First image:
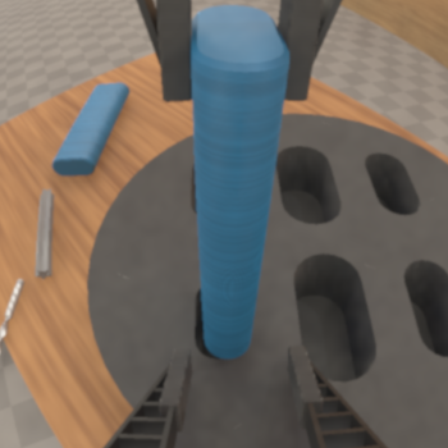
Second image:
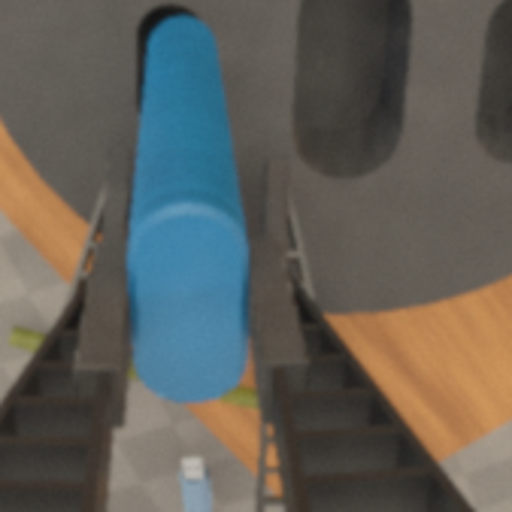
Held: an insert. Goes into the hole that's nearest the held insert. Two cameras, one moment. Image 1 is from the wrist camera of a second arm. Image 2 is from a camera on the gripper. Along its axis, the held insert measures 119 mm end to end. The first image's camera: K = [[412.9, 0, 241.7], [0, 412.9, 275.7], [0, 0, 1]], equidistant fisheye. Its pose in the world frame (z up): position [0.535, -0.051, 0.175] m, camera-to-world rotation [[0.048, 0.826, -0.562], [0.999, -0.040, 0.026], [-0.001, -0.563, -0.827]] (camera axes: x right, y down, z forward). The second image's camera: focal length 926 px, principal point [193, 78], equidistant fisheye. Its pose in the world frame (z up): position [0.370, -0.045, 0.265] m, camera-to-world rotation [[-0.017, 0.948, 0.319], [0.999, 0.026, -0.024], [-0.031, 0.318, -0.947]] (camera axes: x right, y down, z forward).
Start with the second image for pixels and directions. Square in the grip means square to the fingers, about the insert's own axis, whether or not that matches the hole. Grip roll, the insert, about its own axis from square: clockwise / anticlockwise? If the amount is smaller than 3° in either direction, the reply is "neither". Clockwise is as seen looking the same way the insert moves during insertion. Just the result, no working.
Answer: neither
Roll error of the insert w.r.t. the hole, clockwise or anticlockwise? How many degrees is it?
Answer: anticlockwise, 2°
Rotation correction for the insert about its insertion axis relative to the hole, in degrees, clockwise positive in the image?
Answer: +2
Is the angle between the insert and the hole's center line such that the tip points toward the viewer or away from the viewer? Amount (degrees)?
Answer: away, 1°
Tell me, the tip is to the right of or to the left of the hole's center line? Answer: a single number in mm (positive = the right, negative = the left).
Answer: 4.2
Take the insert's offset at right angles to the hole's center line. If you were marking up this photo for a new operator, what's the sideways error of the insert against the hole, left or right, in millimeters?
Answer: Right, 4.2 mm
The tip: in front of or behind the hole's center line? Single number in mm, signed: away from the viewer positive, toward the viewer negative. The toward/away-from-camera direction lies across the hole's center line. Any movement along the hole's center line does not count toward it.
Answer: 1.9
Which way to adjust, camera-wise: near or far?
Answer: Near.
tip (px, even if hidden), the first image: [226, 319]
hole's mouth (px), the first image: [217, 318]
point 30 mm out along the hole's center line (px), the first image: [212, 279]
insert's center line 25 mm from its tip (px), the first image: [227, 285]
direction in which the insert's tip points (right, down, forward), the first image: [-0.05, 0.58, 0.81]
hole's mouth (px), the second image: [170, 69]
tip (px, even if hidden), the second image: [183, 81]
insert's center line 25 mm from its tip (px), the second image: [184, 112]
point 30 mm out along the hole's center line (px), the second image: [163, 107]
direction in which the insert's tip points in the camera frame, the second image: [-0.02, -0.30, 0.95]
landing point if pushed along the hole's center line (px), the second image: [183, 78]
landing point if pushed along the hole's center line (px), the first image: [226, 322]
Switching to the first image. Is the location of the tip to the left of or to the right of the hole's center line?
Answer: right
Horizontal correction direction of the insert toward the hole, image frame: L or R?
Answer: L
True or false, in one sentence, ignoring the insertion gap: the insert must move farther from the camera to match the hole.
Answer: True, it must move farther from the camera.
